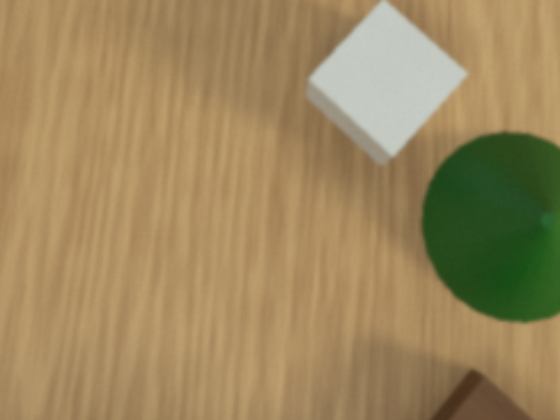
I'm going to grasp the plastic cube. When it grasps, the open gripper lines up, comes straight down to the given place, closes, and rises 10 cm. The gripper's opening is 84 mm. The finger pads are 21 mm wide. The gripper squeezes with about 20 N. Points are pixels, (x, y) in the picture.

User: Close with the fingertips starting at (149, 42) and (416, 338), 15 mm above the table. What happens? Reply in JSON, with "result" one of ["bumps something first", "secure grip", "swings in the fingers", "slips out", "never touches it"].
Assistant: {"result": "never touches it"}
